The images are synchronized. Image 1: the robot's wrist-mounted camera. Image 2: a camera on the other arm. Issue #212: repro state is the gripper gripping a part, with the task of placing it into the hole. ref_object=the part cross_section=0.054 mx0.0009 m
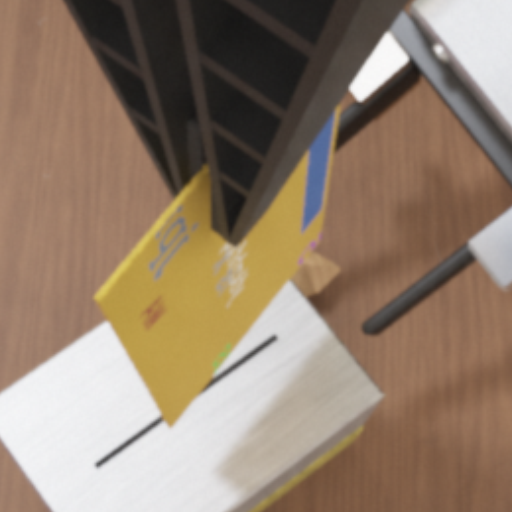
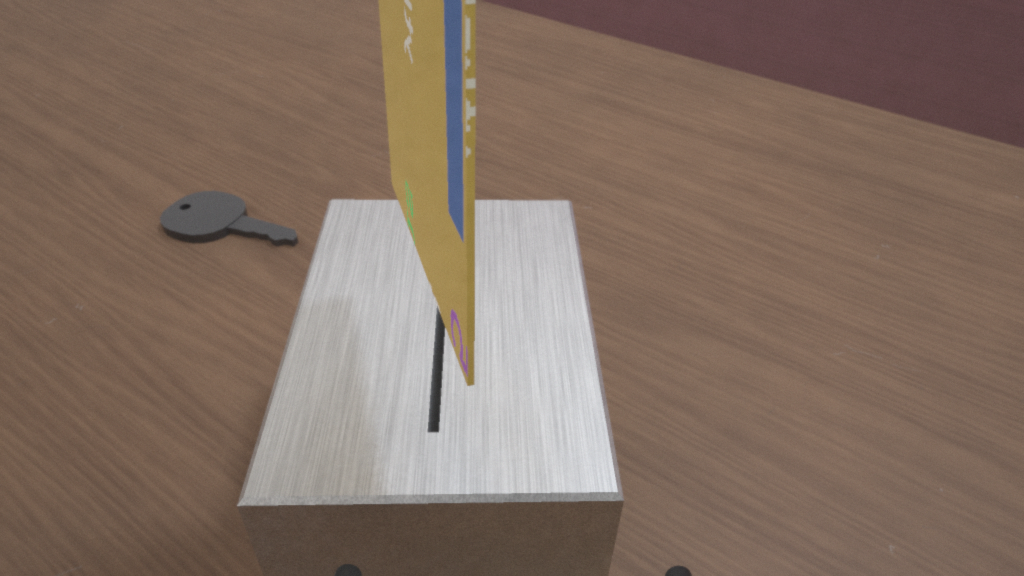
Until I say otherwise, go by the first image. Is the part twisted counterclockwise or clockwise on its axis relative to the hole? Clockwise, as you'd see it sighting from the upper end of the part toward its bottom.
counterclockwise

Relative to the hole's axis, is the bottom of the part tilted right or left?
right

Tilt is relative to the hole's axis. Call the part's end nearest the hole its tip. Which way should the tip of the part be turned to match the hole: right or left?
Left

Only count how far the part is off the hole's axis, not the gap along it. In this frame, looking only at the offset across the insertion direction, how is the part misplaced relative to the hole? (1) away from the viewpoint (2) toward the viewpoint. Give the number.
1

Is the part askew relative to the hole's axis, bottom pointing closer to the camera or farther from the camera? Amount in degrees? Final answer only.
farther, 2 degrees

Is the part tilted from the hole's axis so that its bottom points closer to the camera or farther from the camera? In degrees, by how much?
farther, 2 degrees

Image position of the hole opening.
(188,399)

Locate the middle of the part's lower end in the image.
(245,332)

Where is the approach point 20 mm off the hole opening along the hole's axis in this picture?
(185,377)

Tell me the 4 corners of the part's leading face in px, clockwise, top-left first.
(313,244), (316,246), (175,424), (172,422)

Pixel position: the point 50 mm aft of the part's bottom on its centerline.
(238,246)

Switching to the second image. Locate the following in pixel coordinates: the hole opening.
(440,317)

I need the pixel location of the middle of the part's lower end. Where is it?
(425,266)

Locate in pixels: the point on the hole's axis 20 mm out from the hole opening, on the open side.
(436,230)

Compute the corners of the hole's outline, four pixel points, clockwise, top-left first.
(442,235), (450,235), (439,429), (427,430)

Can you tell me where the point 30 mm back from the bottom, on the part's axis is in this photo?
(416,68)

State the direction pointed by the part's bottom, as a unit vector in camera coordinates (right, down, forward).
[-0.03, 0.81, 0.58]

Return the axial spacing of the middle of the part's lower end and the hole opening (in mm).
25 mm

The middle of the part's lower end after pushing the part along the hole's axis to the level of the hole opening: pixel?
(432,380)

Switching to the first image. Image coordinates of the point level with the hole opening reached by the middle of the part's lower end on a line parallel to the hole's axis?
(242,364)

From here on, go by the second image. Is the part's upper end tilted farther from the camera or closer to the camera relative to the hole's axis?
farther

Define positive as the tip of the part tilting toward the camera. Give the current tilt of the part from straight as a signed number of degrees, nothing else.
4

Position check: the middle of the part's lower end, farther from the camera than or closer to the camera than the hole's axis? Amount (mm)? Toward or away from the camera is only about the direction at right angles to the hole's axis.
closer, 16 mm

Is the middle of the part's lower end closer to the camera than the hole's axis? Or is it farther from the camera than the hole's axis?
closer
